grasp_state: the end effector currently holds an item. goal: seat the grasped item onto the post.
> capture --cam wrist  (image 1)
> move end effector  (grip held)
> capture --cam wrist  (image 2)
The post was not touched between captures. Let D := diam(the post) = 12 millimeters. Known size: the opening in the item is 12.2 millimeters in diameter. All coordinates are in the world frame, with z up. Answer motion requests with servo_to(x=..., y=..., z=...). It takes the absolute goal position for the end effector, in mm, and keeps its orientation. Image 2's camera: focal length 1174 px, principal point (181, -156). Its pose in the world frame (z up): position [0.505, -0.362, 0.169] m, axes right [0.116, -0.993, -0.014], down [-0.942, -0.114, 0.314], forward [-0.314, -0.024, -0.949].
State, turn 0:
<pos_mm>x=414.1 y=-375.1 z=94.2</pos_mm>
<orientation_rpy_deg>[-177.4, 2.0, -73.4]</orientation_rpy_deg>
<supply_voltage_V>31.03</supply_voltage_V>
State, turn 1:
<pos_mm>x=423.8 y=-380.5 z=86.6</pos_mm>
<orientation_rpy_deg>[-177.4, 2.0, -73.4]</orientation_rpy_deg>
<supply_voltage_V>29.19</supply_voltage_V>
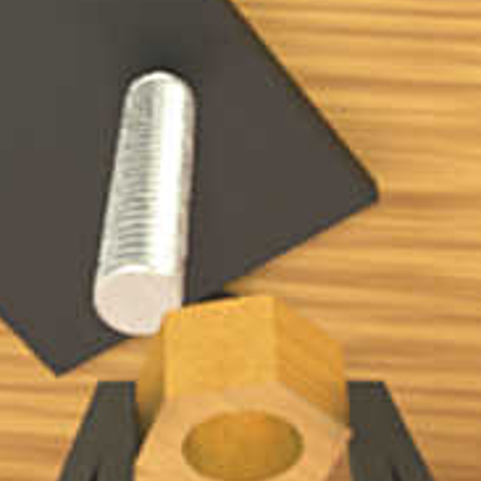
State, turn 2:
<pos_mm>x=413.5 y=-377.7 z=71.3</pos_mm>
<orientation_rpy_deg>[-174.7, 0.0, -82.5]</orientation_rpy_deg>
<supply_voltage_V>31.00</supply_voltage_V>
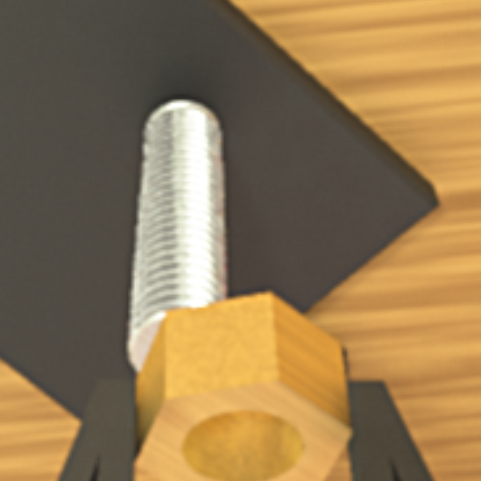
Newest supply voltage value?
31.00 V
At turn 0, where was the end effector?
x=414.1 y=-375.1 z=94.2
